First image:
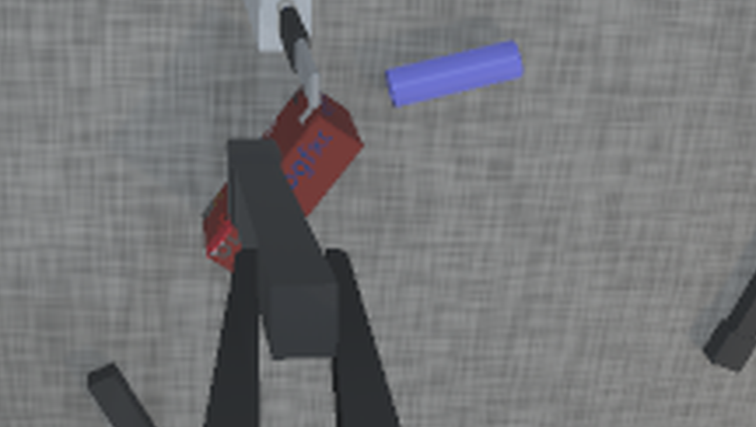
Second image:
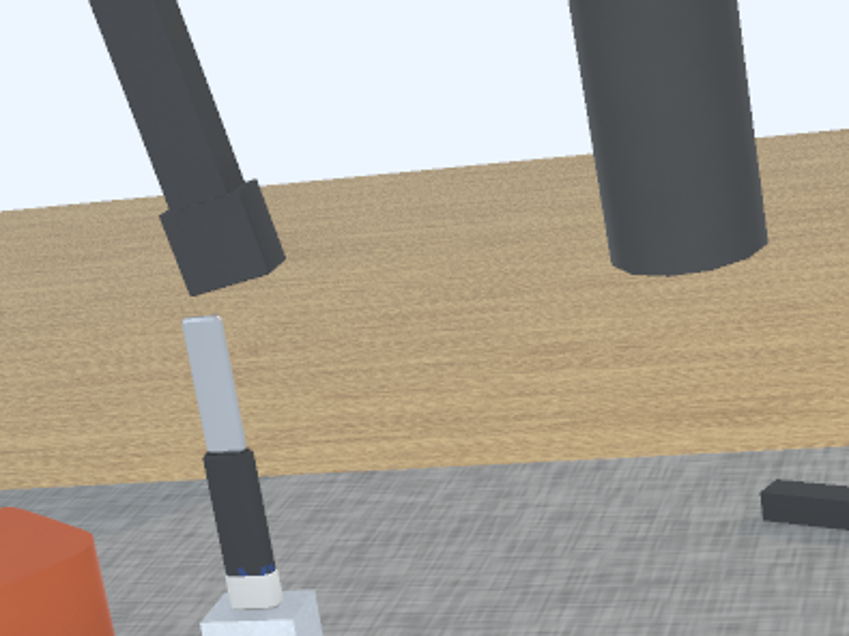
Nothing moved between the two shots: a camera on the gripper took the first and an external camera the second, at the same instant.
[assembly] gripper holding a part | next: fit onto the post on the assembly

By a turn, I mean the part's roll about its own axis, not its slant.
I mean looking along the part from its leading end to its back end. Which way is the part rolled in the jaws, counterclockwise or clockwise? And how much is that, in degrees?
0°
